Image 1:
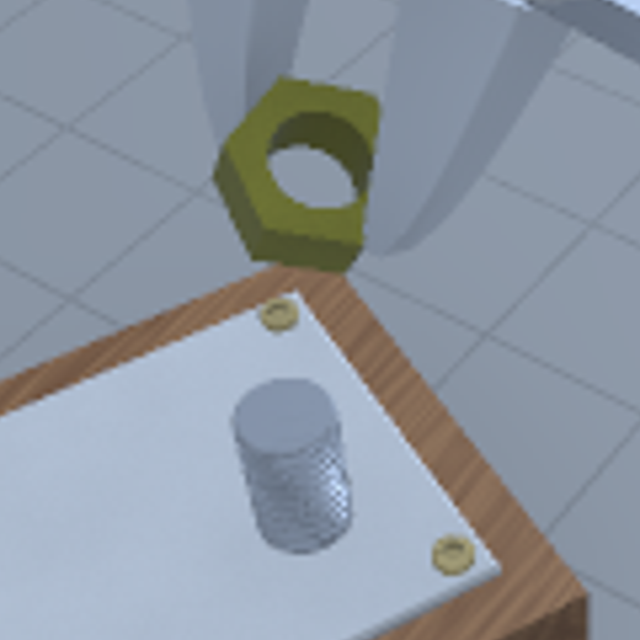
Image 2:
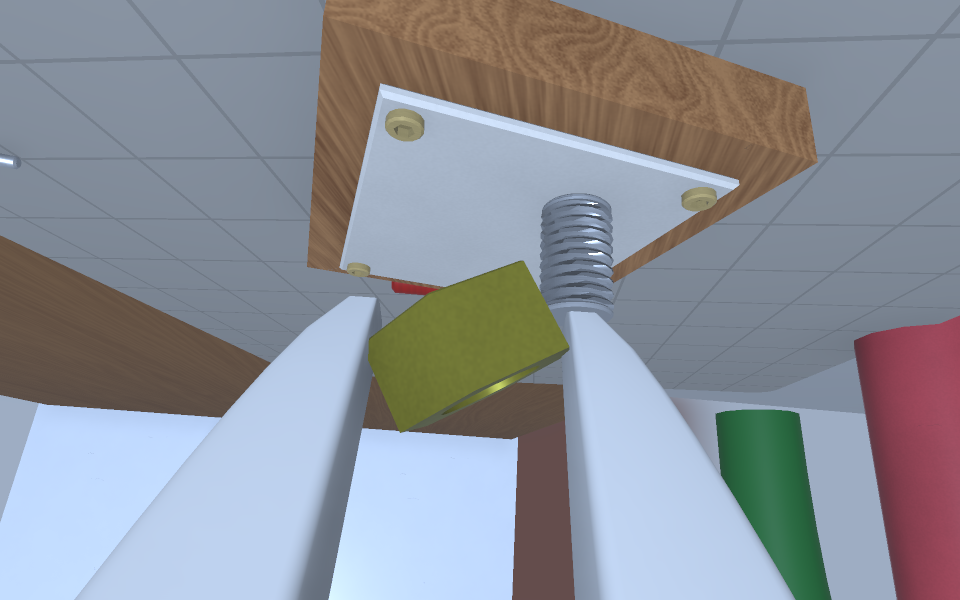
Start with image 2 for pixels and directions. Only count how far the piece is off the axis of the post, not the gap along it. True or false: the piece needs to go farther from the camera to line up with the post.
True
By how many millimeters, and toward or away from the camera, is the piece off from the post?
31.3 mm toward the camera.
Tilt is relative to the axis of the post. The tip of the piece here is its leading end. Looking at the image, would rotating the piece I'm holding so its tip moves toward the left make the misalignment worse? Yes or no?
Yes
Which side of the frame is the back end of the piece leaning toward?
Right
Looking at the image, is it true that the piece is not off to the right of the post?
Yes
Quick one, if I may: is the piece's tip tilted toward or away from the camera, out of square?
Toward
